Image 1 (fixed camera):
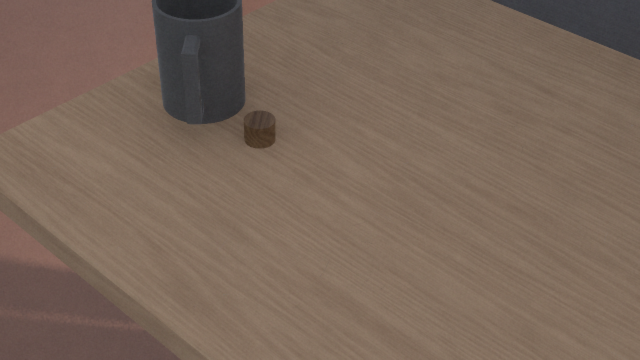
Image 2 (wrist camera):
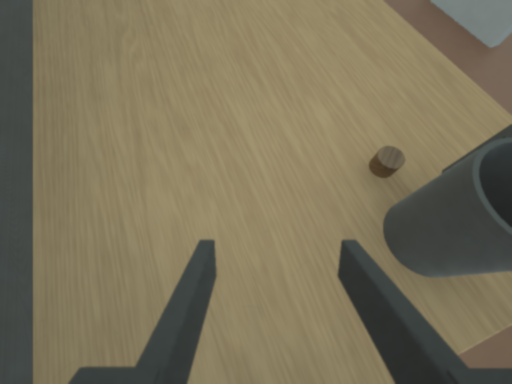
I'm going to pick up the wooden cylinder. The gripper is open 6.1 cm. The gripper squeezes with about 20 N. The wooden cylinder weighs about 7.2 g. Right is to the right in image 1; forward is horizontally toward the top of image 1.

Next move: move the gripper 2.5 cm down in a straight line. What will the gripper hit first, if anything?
Nothing
